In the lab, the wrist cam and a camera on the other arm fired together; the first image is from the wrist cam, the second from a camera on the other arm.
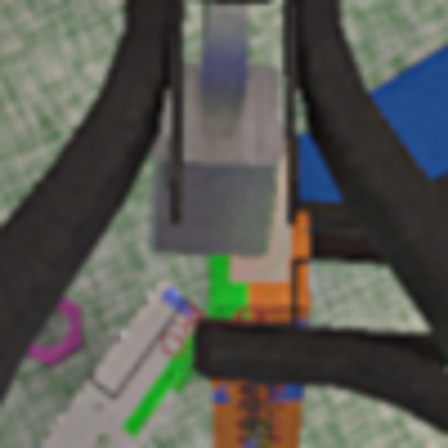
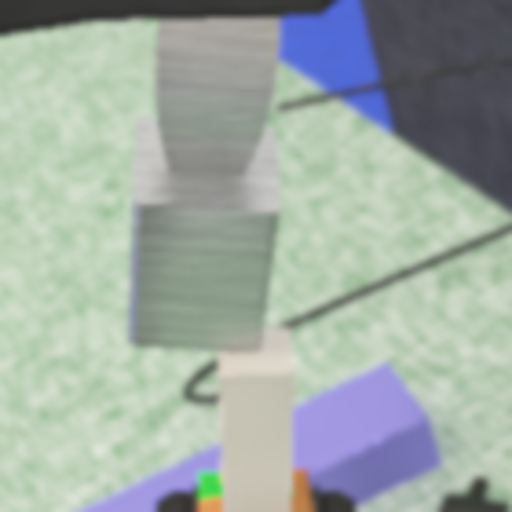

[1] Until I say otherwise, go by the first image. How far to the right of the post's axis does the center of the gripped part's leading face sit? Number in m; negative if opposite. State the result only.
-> -0.0056
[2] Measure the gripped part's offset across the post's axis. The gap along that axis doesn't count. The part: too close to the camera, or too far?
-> Too close
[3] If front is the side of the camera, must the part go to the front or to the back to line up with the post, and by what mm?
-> To the back, 5.6 mm.
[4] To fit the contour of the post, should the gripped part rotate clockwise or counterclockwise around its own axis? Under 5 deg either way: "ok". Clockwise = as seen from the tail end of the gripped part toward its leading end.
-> ok
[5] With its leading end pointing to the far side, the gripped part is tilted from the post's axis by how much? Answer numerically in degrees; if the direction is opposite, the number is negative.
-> -6
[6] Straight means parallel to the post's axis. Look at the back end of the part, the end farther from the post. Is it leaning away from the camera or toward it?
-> Away
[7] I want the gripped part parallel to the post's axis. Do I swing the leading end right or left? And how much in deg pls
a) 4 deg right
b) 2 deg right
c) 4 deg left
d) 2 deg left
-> a
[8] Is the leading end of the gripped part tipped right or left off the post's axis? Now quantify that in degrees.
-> 4 deg left
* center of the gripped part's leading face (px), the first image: (209, 207)
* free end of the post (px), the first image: (260, 166)
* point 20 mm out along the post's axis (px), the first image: (262, 64)
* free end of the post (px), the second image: (255, 351)
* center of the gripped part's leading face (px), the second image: (194, 307)
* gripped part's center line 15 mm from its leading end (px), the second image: (205, 177)
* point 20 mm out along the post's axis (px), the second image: (254, 164)
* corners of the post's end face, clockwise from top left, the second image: (217, 329), (289, 327), (294, 373), (219, 376)
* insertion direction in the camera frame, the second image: [0.00, 0.68, 0.74]
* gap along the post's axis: 0.0011 m
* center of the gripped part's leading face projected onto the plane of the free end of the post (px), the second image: (194, 316)
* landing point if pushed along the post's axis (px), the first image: (209, 212)
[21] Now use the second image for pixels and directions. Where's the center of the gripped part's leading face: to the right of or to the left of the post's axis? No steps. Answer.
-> left
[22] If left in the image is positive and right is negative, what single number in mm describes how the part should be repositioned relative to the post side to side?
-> -5.7 mm
